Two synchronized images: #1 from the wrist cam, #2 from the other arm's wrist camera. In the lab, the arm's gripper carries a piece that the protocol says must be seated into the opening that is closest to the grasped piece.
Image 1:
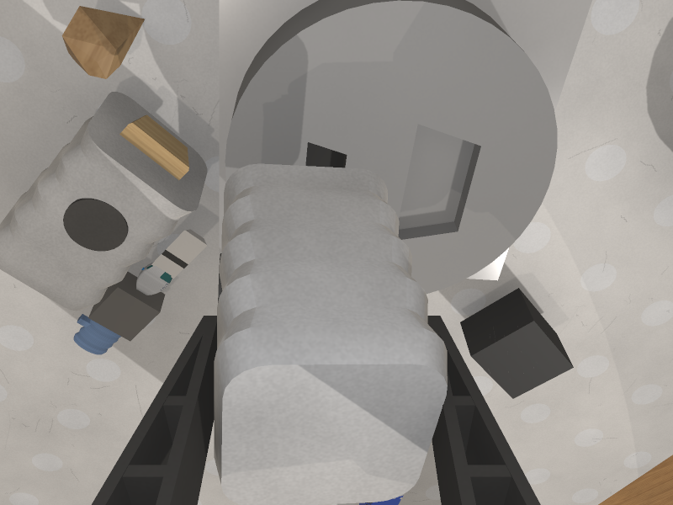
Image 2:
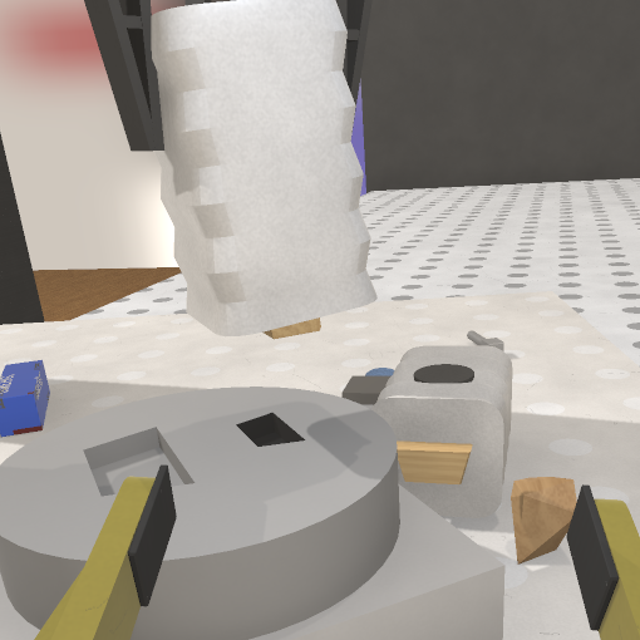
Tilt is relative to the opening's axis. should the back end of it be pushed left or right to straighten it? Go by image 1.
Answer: left
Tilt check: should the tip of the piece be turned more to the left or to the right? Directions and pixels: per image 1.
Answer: right
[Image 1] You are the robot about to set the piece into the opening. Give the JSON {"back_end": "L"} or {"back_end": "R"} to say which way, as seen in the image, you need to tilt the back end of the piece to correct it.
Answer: {"back_end": "L"}
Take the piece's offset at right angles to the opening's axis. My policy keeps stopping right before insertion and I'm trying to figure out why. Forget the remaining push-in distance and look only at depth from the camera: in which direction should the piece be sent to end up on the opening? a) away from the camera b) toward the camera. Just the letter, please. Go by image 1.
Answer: a
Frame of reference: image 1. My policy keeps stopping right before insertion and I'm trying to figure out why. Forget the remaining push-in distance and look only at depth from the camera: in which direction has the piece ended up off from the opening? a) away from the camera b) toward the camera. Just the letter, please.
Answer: b
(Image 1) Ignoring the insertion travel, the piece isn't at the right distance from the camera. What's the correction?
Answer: Move it farther from the camera.
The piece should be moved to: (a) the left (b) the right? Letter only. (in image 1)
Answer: b
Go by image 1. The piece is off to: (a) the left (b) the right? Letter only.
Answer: a
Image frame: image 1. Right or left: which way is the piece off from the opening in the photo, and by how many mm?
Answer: Left, 7 mm
